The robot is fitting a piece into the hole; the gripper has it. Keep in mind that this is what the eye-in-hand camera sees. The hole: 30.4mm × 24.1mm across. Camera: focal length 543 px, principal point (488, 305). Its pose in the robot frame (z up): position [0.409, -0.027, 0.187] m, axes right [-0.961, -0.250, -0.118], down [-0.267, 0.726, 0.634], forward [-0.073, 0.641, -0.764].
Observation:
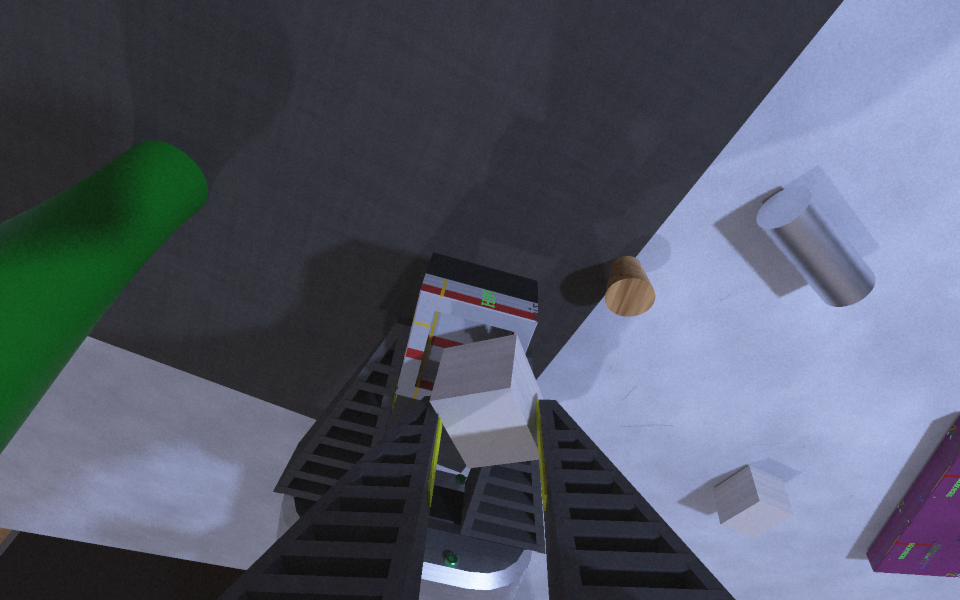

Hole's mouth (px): (462, 360)
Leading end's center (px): (496, 376)
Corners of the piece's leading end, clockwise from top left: (444, 348), (516, 333), (545, 403), (477, 413)
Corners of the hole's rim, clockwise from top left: (434, 310), (514, 332), (487, 405), (414, 386)
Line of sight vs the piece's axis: 45°
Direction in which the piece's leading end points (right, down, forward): [0.12, -0.60, 0.79]
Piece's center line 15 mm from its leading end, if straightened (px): (493, 410)
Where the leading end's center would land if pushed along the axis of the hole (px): (496, 372)

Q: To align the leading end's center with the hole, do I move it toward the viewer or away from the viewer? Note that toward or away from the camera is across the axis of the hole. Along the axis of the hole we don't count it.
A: Toward

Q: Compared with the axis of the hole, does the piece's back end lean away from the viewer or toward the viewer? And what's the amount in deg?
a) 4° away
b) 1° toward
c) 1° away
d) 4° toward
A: a

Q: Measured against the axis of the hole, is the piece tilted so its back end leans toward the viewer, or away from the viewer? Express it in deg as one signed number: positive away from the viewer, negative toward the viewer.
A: +4

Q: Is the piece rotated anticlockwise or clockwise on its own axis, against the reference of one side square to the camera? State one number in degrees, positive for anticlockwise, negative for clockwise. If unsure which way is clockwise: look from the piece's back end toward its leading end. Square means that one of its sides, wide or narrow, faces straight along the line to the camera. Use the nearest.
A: +25

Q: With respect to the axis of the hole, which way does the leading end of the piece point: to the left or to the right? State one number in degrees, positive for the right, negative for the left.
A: +2

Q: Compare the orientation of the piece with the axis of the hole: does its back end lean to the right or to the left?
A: Left

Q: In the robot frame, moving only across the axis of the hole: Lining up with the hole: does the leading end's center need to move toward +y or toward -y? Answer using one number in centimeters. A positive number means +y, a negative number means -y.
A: -0.1

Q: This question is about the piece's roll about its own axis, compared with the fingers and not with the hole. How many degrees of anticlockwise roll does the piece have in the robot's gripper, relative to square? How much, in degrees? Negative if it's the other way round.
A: +21

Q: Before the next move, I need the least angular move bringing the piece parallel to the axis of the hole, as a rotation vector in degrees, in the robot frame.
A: [5, -2, 0]

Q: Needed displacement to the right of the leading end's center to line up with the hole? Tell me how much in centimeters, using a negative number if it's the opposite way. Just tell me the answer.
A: -1.1

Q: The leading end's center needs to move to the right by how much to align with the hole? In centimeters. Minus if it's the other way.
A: -1.1

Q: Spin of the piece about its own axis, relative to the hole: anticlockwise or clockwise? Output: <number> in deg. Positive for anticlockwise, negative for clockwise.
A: +35

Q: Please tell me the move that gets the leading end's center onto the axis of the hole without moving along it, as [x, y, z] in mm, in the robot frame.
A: [11.1, -1.3, 0.0]
